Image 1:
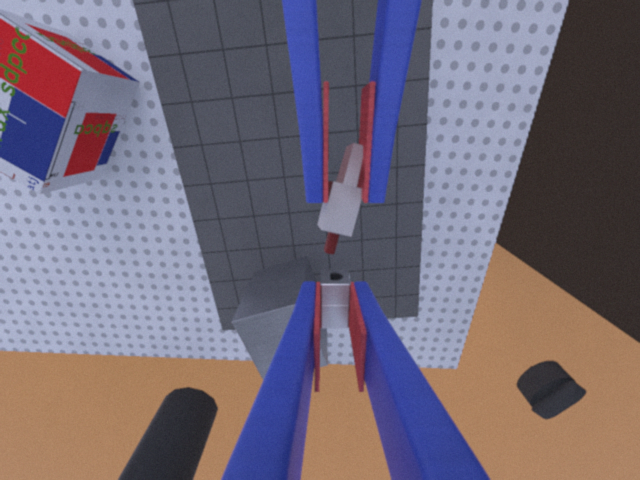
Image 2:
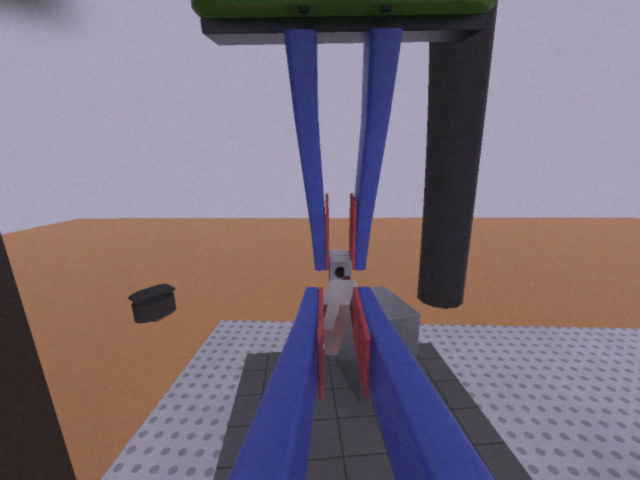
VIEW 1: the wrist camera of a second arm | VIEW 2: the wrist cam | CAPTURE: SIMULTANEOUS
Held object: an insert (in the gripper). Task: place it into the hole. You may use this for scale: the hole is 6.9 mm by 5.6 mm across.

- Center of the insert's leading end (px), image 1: (328, 252)
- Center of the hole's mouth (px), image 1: (335, 276)
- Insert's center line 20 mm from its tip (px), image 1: (339, 208)
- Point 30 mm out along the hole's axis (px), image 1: (336, 215)
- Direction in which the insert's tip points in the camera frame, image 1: [-0.24, 0.95, 0.18]
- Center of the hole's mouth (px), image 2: (340, 272)
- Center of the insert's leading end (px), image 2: (347, 279)
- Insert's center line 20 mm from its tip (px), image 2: (341, 302)
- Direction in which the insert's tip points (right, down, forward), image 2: [0.24, -0.44, 0.86]
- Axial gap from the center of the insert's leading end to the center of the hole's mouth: 12.6 mm
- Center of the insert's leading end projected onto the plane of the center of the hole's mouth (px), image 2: (346, 272)
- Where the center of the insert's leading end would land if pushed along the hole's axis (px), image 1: (327, 276)

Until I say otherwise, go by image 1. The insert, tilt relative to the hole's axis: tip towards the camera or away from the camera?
Towards

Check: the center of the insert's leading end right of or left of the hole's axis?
Left

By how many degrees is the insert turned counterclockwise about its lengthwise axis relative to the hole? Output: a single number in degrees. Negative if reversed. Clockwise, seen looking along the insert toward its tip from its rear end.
7

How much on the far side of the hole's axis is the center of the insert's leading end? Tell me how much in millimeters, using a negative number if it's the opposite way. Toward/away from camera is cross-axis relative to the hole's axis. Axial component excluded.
-0.3

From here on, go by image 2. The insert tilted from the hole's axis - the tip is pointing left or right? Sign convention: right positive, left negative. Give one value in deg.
16
